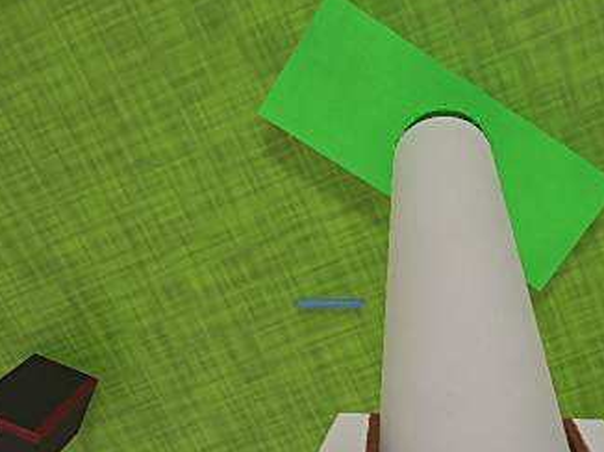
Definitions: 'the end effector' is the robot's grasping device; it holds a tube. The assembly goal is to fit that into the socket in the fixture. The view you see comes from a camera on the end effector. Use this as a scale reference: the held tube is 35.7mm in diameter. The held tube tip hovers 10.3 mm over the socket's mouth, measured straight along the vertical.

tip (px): [442, 161]
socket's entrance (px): [443, 157]
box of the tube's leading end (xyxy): [393, 116, 491, 201]
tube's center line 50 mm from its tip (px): [451, 250]
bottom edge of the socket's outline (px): [443, 203]
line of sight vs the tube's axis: 30.5 deg
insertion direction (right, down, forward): [0.01, -0.20, 0.98]
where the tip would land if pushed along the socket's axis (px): [440, 157]
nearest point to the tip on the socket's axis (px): [445, 161]
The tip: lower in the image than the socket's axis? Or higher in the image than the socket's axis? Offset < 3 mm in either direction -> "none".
none
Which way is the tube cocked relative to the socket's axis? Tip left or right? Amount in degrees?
right, 0.3 deg
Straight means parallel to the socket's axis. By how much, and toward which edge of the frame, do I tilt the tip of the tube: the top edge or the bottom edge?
21.5° toward the bottom edge
